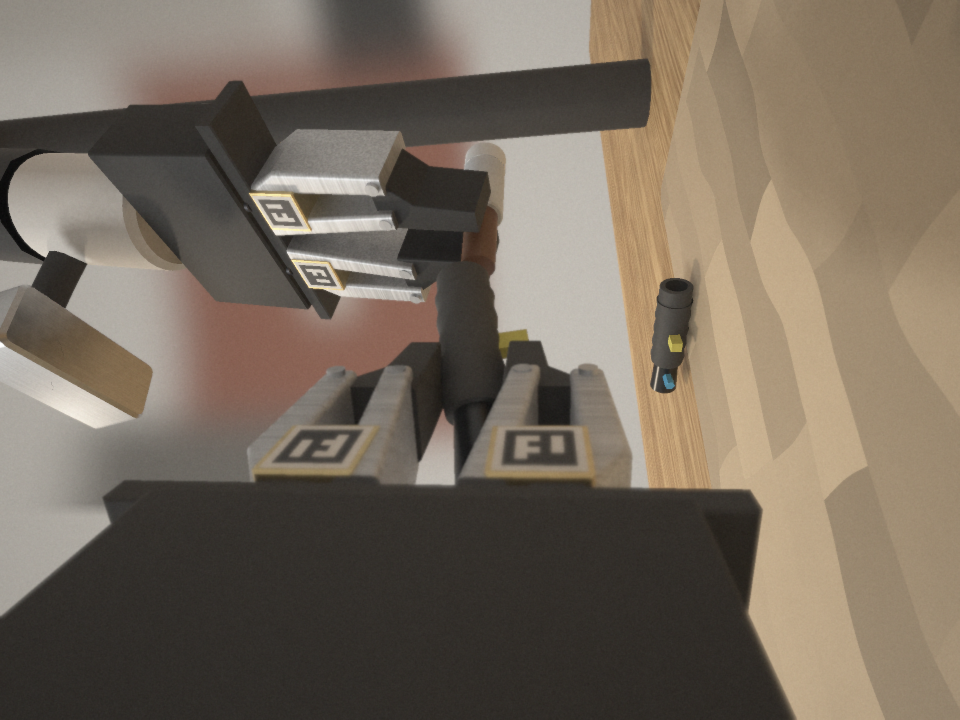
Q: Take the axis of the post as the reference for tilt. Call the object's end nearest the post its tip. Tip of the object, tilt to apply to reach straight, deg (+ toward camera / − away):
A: 4°
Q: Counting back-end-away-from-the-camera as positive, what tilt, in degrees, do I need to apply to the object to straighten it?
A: 4 degrees
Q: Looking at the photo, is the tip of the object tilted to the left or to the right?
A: To the left.
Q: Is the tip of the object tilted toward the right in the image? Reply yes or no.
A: no
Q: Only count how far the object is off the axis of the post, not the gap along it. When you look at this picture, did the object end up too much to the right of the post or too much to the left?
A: left
